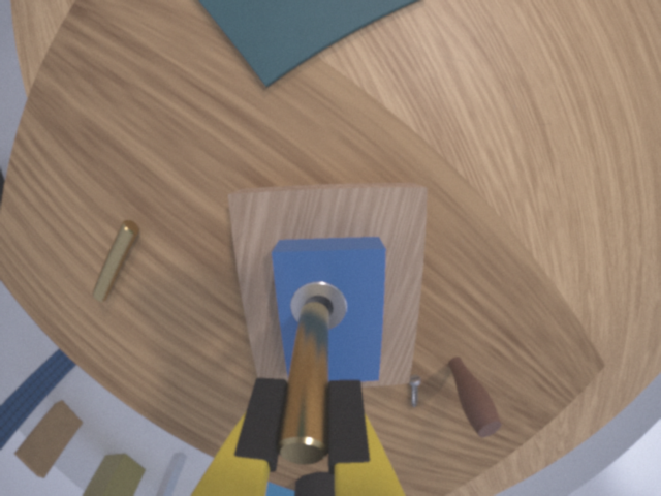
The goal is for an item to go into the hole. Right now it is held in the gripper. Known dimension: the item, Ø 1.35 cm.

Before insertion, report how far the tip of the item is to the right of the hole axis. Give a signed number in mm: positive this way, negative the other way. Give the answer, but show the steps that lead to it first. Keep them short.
Leading end at (314, 313), hole at (318, 308)
Gap along the axis ≈ 3.3 mm
Pushed straight in, it lands at (314, 310)
Its miss has a component of 3.7 px to the left
Scale that way ≈ 2.13 px/mm
Offset = 3.7 / 2.13 = 1.7 mm
Answer: -1.7
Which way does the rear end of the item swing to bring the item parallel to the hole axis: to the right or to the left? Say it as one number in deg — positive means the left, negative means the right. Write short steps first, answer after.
Leading end at (314, 313)
50 mm back along its center line: (307, 390)
If it were straight, that would be at (307, 391)
The difference has a component of 0.1 px to the right
At about 3.15 px/mm, that's 0.1 / 3.15 = 0.0 mm
Its rear end leans asin(0.0 / 50) = 0° that way
Answer: 0
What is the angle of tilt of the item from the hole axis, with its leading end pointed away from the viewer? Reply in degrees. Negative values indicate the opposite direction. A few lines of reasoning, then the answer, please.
If it were straight, the item would be seen about 31° from end-on
It's seen about 30° from end-on
Its rear end leans 31 - 30 = 1° toward the viewer, so its leading end points away from the viewer
Answer: 1
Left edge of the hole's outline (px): (303, 306)
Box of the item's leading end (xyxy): [302, 303, 326, 323]
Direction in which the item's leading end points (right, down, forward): [0.00, -0.30, 0.95]
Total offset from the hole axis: 2.1 mm
